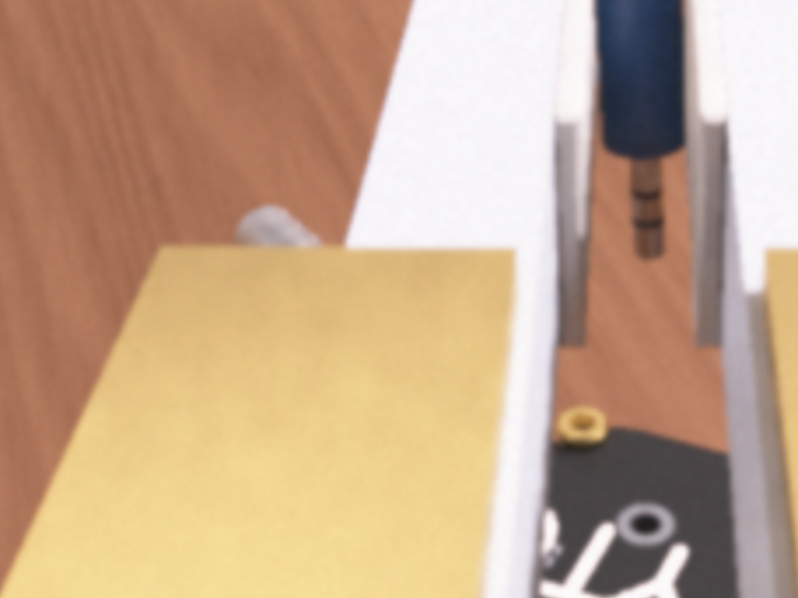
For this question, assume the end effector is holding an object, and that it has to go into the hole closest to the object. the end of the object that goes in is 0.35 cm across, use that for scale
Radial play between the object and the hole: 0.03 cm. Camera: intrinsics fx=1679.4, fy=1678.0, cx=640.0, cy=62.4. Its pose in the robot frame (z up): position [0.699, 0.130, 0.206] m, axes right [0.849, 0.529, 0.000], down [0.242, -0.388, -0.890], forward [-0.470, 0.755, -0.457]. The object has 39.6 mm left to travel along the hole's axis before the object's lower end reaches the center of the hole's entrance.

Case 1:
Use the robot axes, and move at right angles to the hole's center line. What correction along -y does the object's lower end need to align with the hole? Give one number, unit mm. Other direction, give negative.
-0.9
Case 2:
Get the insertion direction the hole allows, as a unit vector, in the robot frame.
[0.00, 0.00, -1.00]
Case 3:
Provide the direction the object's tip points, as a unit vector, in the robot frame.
[0.06, -0.03, -1.00]
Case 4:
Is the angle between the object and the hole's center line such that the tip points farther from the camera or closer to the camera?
closer
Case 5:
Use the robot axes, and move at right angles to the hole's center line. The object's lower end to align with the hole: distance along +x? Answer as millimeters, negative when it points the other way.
-1.1
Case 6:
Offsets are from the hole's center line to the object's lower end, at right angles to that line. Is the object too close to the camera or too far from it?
Too close
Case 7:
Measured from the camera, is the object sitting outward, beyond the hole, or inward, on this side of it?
Inward
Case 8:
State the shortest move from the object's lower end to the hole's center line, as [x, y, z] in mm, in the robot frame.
[-1.1, 0.9, 0.0]
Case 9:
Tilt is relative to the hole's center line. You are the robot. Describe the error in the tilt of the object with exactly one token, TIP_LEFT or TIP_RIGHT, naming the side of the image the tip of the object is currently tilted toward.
TIP_RIGHT
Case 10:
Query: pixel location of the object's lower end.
[650, 255]
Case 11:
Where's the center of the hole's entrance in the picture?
[645, 524]
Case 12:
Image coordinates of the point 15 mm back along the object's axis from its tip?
[644, 131]
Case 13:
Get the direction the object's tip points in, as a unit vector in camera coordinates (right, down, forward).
[0.04, 0.91, 0.40]
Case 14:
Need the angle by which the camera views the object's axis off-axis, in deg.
60
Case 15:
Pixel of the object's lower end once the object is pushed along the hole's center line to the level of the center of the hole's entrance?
[649, 532]
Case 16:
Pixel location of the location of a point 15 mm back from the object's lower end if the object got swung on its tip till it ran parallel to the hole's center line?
[650, 135]
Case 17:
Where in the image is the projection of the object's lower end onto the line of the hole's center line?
[646, 248]
